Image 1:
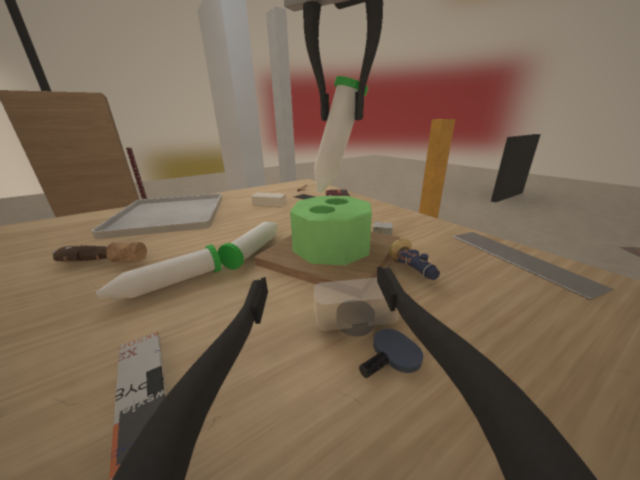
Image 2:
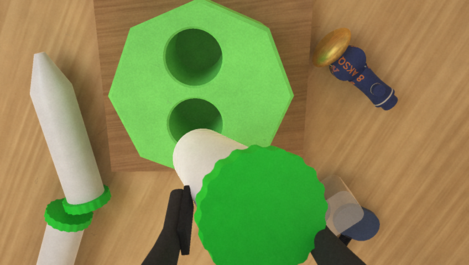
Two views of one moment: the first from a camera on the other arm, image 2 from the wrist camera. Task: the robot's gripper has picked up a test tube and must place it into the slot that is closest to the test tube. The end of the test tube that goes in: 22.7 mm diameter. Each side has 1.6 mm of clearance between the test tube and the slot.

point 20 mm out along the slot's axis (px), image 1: (322, 189)
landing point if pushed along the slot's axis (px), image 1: (319, 210)
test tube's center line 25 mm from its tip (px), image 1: (327, 165)
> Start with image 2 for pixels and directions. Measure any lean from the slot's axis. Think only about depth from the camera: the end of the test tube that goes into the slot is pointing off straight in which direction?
Away from the camera
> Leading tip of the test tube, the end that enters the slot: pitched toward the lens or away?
Away
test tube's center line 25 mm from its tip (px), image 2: (204, 159)
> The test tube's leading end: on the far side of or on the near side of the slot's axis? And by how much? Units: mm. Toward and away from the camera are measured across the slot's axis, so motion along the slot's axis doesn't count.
5.3 mm to the far side
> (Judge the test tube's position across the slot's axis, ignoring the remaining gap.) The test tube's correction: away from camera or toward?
Toward the camera.
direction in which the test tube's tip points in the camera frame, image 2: [-0.26, -0.10, 0.96]
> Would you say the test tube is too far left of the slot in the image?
No
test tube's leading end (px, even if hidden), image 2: (193, 150)
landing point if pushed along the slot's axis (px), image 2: (196, 135)
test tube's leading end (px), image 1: (319, 191)
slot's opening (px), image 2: (195, 125)
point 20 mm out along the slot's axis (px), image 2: (192, 139)
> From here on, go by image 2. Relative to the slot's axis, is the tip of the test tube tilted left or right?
left
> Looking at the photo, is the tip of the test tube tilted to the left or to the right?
To the left.
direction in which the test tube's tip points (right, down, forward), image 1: [-0.29, 0.90, 0.33]
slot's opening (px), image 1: (322, 209)
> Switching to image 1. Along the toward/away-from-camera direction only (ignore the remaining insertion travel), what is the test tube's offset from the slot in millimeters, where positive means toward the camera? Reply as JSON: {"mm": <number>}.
{"mm": 4.7}
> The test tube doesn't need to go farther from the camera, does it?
Yes, it does.
